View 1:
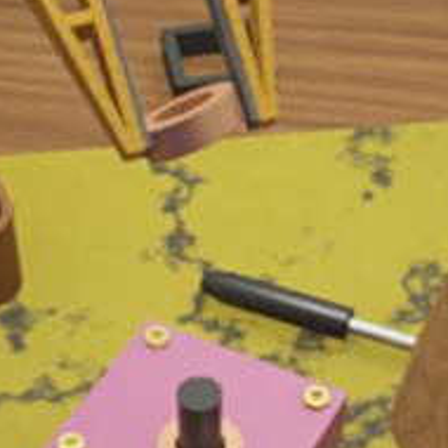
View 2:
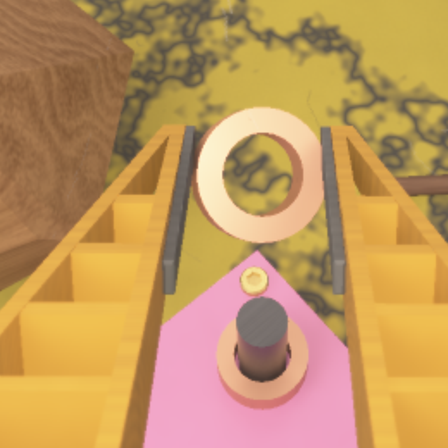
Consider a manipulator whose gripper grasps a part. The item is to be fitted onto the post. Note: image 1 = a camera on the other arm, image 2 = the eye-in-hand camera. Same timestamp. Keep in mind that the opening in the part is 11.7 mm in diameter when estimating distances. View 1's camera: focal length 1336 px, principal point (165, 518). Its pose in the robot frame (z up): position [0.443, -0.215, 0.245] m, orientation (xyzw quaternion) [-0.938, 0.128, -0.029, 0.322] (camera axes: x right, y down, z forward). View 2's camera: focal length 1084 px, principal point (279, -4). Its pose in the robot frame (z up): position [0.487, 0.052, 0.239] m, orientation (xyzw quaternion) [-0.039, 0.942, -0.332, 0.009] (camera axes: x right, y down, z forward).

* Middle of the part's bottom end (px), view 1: (196, 139)
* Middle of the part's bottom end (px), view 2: (253, 174)
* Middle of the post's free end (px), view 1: (199, 392)
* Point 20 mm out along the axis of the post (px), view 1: (198, 323)
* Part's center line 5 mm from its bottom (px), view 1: (184, 113)
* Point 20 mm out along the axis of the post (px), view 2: (261, 277)
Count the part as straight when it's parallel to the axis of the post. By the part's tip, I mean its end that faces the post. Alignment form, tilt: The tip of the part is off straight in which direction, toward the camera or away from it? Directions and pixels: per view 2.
The tip is off straight by 30° away from the camera.
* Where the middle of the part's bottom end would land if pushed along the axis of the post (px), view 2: (257, 336)
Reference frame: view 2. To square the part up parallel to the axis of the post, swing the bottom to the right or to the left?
Right
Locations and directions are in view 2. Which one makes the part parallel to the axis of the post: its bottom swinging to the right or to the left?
Right
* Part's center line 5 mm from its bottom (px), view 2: (261, 174)
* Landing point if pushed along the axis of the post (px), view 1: (199, 382)
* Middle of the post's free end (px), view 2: (262, 321)
